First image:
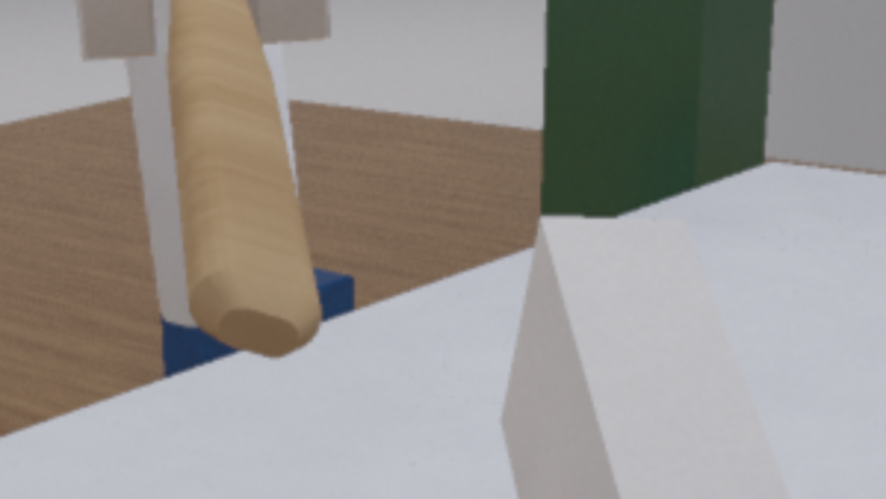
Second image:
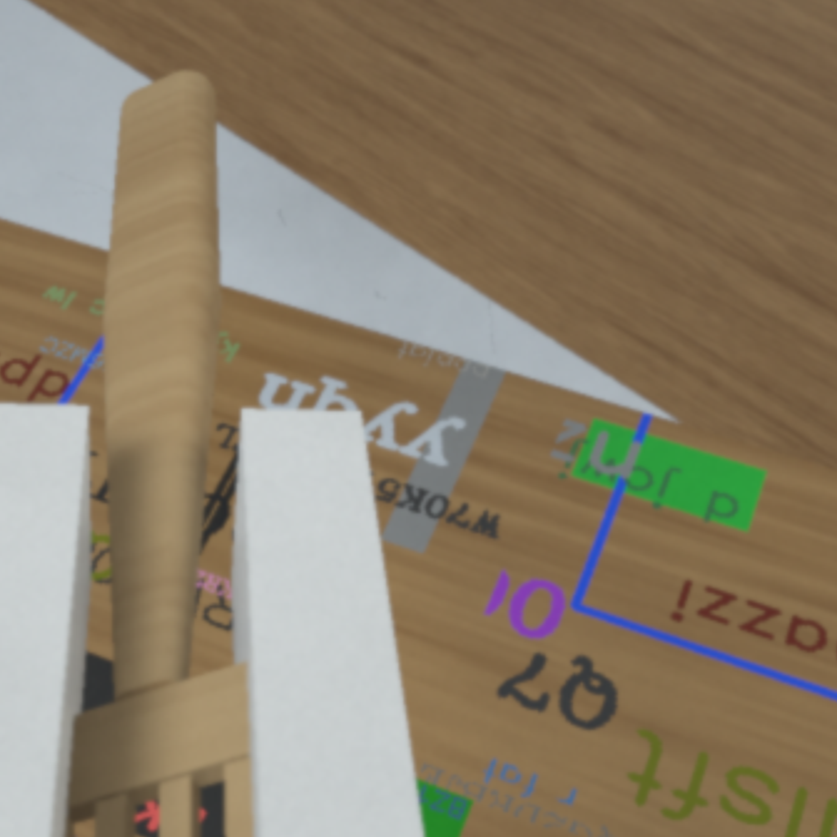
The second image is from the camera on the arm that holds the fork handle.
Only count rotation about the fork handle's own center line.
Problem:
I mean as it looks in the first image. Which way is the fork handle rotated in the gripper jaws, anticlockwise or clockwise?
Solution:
clockwise

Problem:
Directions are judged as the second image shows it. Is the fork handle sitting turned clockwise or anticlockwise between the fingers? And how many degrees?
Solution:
anticlockwise, 25 degrees

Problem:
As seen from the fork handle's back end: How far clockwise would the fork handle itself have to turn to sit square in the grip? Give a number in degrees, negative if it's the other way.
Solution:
+25

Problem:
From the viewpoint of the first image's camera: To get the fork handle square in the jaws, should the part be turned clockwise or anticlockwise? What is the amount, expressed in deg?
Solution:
anticlockwise, 25 degrees
